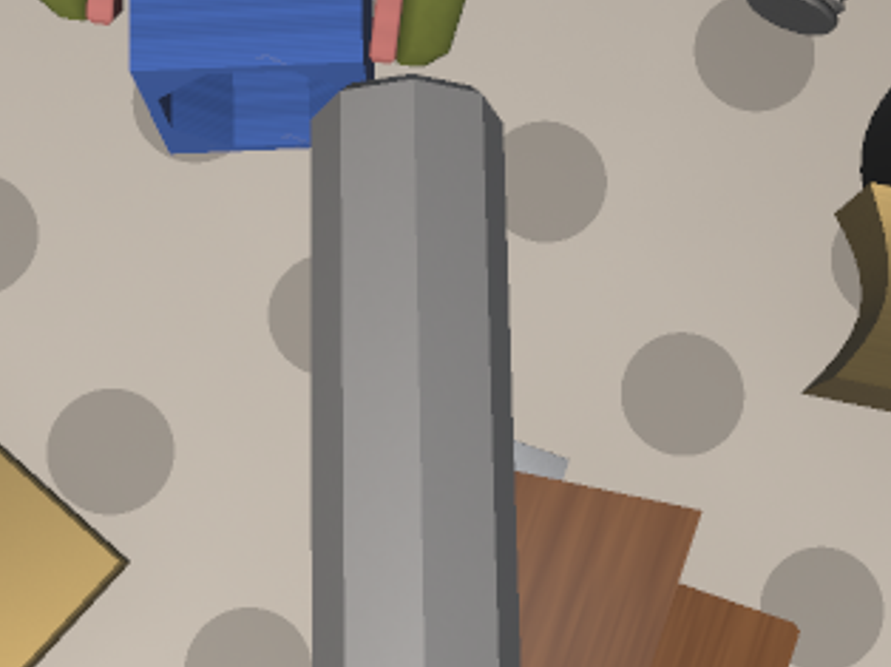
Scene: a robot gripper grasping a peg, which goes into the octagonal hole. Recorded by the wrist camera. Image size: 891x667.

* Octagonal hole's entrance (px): x=260, y=110
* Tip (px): x=407, y=110
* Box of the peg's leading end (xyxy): [327, 75, 486, 142]
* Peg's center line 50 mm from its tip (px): x=416, y=635
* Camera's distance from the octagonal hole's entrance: 17.3 cm
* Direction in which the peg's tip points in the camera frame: [-0.03, -0.97, 0.25]
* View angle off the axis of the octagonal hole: 68°

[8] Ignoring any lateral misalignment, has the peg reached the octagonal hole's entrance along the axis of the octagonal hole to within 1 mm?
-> Yes
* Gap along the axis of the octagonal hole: 1 mm
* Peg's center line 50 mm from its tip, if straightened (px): x=426, y=638
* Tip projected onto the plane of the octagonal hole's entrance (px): x=406, y=104

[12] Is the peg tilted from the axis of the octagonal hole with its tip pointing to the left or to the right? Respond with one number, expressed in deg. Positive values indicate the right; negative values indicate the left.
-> +1

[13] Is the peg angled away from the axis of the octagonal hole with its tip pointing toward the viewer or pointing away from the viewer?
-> Away

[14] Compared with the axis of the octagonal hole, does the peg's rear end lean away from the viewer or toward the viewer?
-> Toward
